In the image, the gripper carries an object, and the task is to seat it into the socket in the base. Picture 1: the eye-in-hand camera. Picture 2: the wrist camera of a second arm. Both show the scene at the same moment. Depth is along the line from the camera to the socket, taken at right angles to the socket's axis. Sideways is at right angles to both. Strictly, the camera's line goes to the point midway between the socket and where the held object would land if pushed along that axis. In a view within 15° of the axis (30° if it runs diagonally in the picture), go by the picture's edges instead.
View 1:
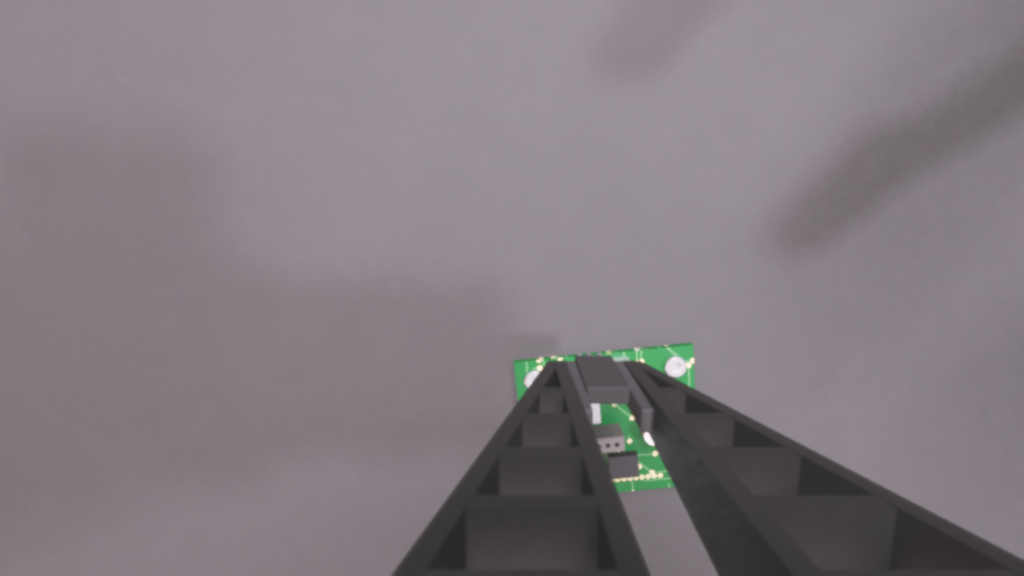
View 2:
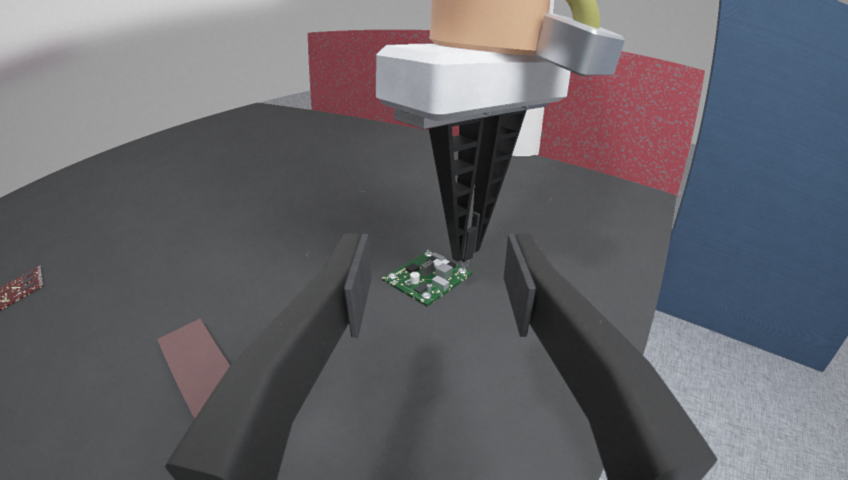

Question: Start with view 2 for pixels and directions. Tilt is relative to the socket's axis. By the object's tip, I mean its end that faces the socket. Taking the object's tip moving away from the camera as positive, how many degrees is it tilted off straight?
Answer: 2°
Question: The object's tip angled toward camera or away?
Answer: away
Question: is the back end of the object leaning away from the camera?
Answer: no
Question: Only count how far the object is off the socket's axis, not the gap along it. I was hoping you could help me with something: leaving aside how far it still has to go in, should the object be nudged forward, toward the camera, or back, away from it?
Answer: back
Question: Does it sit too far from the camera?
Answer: No.
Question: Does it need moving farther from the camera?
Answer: Yes.
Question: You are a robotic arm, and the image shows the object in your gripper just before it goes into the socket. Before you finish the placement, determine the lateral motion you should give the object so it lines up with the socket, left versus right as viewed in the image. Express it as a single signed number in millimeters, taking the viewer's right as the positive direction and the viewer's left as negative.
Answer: -26.2 mm
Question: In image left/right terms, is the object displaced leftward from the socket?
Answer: No
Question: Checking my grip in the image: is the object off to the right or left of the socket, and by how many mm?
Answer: Right, 26.2 mm
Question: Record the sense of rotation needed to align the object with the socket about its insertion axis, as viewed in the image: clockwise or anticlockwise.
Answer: anticlockwise
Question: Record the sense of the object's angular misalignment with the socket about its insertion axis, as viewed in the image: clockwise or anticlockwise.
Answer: clockwise
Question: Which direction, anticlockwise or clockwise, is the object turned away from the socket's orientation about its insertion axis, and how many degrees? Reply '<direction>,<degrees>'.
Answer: clockwise,6
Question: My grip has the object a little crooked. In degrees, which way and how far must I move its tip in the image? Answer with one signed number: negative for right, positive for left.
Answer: -3°
